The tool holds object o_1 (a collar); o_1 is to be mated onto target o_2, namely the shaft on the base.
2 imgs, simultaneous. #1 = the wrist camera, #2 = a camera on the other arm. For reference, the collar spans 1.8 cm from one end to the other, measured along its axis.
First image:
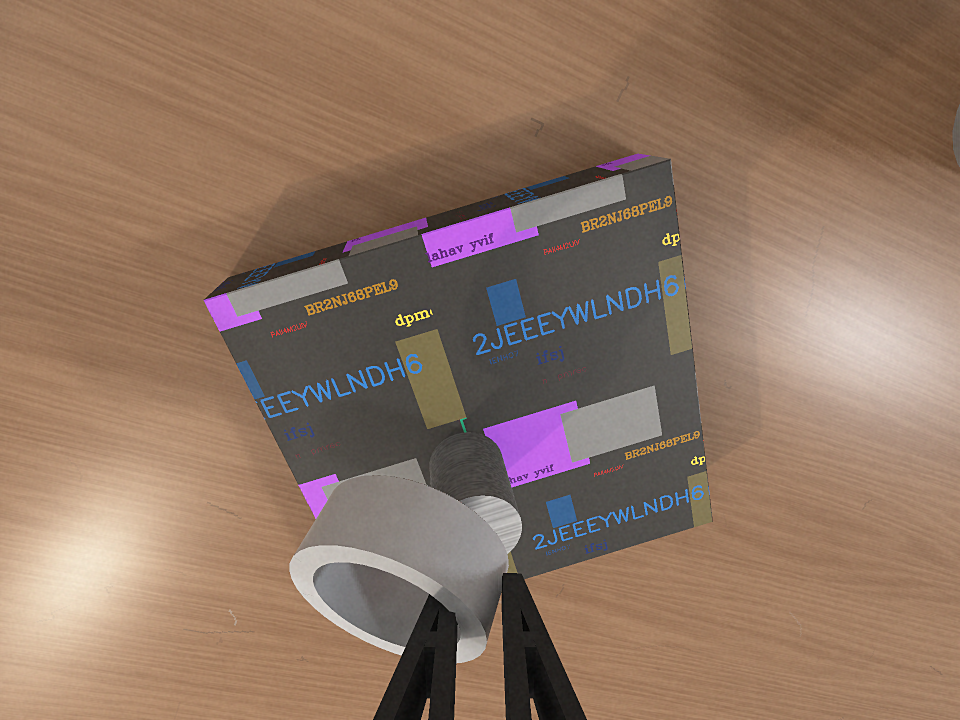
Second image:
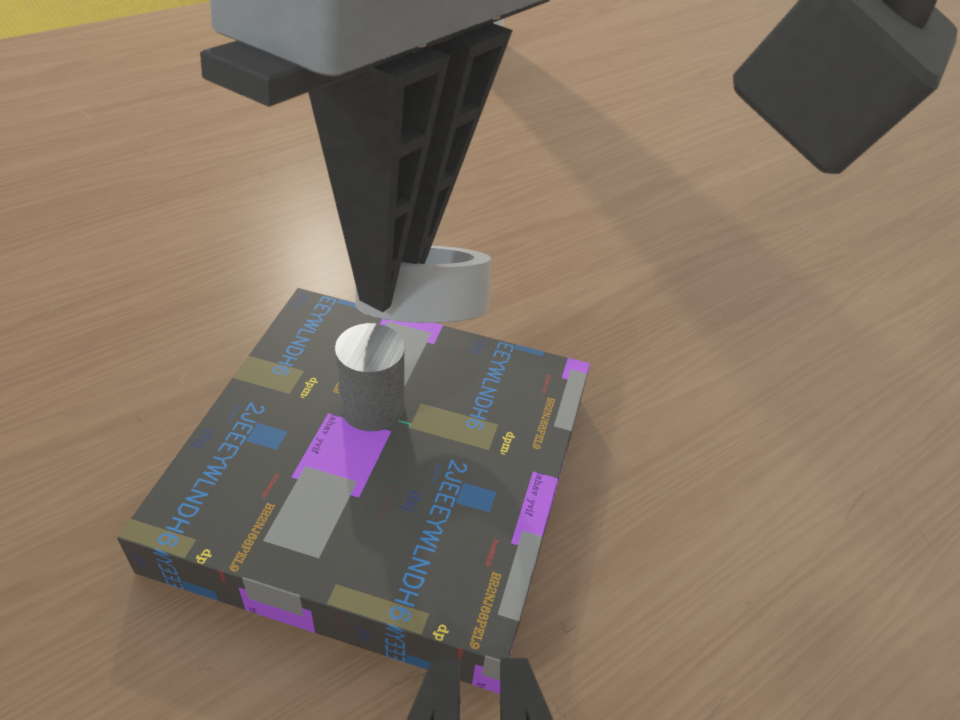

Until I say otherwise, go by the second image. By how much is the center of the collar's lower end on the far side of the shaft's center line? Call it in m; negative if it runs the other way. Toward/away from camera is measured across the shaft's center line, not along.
0.0070
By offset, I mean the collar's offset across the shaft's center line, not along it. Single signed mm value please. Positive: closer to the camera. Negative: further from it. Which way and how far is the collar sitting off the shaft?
-7.0
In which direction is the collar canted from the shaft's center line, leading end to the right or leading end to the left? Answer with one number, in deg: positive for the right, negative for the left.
-1
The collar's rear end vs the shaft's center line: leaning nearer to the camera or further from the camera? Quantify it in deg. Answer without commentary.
29° further
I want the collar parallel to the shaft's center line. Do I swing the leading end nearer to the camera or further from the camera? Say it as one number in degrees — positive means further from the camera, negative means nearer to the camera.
29
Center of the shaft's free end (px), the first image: [478, 531]
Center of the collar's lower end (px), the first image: [416, 538]
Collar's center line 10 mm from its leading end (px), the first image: [399, 576]
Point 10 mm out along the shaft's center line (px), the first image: [483, 558]
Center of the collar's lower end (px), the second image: [422, 307]
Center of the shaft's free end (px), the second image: [370, 346]
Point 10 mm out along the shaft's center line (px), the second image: [369, 325]
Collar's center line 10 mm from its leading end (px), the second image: [423, 278]
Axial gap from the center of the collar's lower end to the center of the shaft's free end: 0.0121 m
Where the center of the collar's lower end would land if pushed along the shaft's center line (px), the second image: [421, 332]
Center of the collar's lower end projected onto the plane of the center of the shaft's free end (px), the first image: [415, 505]
